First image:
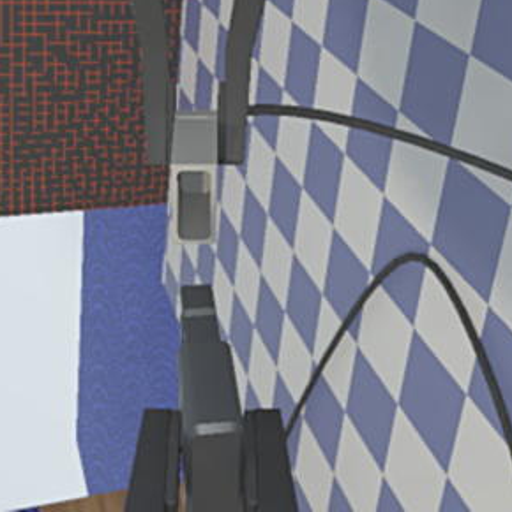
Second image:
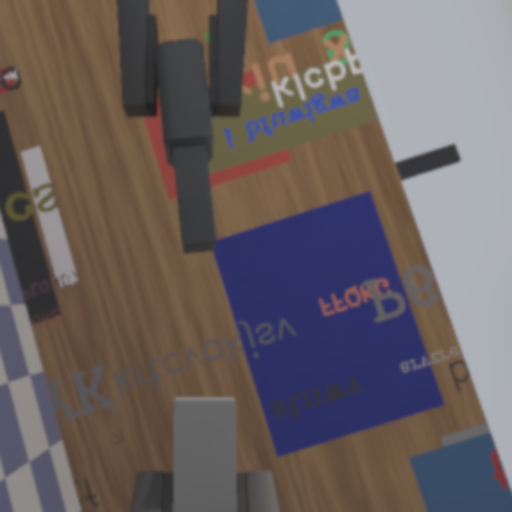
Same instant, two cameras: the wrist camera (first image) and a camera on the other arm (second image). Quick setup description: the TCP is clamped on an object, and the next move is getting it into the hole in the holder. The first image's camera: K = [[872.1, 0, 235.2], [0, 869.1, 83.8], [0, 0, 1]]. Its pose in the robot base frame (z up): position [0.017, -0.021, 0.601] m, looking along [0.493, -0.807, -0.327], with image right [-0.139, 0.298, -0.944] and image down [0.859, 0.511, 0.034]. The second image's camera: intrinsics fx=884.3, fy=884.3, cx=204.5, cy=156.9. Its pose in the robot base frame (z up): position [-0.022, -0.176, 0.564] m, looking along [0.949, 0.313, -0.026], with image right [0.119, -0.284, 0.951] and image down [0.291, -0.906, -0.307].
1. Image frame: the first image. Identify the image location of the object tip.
[196, 318]
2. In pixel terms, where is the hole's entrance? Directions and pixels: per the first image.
[194, 206]
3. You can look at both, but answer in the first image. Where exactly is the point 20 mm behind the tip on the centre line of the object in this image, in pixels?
[205, 393]
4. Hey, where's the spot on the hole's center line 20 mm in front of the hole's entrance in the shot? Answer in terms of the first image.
[191, 267]
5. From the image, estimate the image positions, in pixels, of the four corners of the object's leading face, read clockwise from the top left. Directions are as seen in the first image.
[179, 285], [212, 283], [212, 349], [180, 351]
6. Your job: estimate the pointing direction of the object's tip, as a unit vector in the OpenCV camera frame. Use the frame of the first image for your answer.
[-0.12, -0.43, 0.89]
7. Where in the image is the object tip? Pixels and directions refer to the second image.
[199, 247]
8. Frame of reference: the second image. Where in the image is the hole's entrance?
[205, 399]
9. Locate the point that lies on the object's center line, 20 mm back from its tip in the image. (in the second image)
[188, 146]
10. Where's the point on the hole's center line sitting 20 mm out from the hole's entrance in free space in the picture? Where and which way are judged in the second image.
[205, 285]
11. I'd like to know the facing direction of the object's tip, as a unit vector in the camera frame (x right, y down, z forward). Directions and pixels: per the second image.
[0.11, 0.97, -0.22]
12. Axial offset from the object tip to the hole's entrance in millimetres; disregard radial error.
28.1 mm
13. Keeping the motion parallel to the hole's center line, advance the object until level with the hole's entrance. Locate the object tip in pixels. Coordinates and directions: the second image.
[199, 400]
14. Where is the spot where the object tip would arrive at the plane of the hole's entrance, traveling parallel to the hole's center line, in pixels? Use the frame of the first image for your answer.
[199, 227]
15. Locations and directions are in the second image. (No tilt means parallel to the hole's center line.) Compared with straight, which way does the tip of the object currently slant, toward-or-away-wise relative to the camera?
Away from the camera
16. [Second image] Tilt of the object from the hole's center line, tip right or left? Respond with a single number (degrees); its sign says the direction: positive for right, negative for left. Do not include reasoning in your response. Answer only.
+6.1
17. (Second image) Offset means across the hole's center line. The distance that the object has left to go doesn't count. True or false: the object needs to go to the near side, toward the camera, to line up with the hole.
True
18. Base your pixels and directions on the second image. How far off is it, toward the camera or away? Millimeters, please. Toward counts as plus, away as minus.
-5.9 mm
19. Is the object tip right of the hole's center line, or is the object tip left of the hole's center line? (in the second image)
Left
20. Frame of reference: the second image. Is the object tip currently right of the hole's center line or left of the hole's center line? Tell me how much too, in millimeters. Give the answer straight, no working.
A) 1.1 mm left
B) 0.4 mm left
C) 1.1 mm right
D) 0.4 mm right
A
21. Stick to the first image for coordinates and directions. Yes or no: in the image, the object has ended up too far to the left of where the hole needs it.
No
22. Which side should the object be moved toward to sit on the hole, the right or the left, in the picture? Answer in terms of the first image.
left
